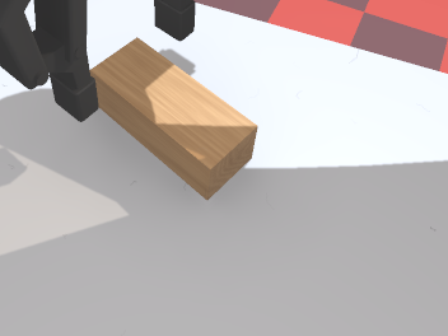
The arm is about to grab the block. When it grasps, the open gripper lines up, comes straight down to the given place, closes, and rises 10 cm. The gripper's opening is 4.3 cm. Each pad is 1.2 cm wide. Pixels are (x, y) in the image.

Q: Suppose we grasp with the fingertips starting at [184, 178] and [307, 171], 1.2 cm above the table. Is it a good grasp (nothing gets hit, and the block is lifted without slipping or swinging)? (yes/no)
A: no
